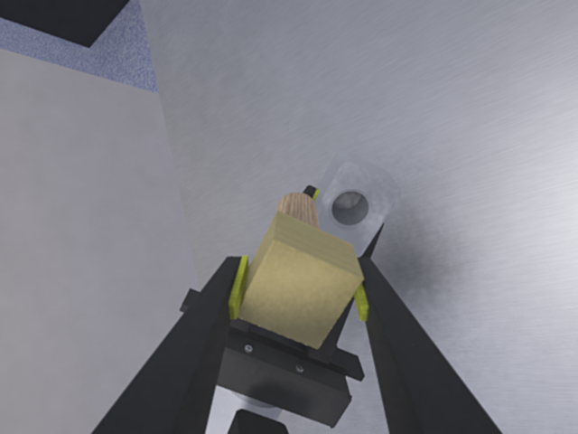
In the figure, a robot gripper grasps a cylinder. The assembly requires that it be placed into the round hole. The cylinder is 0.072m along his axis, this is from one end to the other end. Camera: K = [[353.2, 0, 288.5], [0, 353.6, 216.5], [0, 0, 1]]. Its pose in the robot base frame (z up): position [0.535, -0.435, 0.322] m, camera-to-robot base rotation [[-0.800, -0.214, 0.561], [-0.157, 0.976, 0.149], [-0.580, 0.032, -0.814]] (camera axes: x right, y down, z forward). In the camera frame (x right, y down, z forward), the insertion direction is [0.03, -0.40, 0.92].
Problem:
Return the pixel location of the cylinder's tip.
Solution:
(296, 211)
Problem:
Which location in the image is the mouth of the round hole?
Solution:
(350, 210)
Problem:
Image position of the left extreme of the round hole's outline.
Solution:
(332, 213)
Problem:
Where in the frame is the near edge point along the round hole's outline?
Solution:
(348, 192)
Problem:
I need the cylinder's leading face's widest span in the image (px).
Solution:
40 px
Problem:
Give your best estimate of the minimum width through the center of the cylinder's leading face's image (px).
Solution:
37 px
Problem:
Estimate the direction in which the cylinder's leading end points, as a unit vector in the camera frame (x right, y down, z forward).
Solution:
[0.02, -0.38, 0.93]
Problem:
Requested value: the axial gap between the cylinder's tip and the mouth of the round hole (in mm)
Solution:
19.0 mm
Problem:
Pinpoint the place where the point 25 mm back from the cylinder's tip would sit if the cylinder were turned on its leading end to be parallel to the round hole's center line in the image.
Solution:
(296, 233)
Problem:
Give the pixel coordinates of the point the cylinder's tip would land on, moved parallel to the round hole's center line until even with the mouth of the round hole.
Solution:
(296, 197)
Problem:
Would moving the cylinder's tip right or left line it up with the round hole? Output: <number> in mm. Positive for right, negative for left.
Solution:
+27.2
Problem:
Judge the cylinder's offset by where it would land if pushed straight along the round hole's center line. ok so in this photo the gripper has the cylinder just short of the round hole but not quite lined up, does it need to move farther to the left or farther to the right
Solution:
farther to the right
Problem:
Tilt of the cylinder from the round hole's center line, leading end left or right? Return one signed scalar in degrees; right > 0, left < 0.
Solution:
-1
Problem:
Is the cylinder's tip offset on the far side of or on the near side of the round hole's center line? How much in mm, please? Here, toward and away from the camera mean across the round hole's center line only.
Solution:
Near side, 12.6 mm
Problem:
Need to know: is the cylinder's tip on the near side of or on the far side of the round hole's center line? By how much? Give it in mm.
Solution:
Near side, 12.6 mm
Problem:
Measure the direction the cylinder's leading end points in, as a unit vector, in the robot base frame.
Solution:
[0.59, -0.23, -0.78]
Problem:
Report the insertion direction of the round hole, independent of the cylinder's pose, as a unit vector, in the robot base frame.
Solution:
[0.58, -0.25, -0.78]
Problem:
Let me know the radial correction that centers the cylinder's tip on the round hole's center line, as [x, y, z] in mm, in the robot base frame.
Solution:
[-23.6, 2.2, -18.3]
